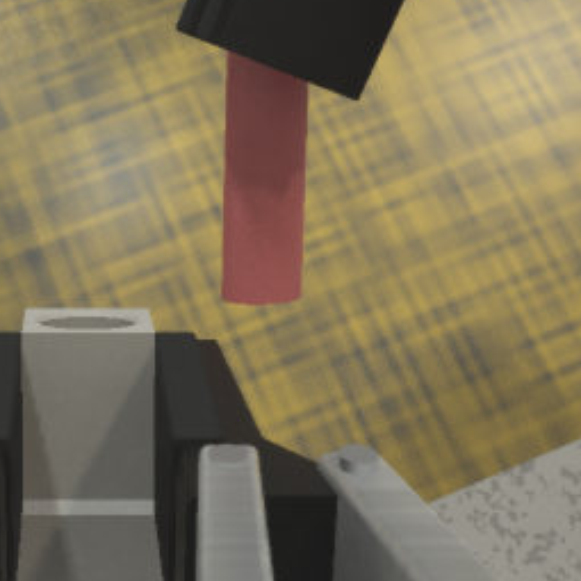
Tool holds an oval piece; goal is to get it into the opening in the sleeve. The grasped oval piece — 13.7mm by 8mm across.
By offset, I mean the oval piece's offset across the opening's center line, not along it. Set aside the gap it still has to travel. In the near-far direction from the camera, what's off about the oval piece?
It's too far from the camera.
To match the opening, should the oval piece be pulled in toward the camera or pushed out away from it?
Pulled in
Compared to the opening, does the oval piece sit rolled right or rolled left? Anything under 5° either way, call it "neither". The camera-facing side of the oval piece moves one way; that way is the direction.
right
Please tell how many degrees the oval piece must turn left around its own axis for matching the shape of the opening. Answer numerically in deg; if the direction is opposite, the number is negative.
+12
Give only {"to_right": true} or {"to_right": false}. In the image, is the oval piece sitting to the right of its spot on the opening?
{"to_right": true}
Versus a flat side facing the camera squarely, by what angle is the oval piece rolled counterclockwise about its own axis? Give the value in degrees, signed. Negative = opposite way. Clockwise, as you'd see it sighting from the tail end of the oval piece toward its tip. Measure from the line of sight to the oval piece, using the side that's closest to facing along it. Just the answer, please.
+22
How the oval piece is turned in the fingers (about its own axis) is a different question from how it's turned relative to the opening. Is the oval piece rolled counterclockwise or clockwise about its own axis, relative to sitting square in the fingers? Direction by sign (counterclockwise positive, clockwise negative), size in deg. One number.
+5
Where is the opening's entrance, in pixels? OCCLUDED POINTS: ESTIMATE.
(87, 320)
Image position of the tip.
(261, 296)
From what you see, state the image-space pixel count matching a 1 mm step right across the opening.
6.5
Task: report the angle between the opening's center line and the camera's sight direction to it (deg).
75°
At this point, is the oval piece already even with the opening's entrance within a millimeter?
yes
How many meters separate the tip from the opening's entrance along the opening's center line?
0.000 m
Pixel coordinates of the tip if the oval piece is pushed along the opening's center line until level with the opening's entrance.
(261, 299)
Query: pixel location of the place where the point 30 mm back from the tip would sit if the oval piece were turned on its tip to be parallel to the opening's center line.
(265, 116)
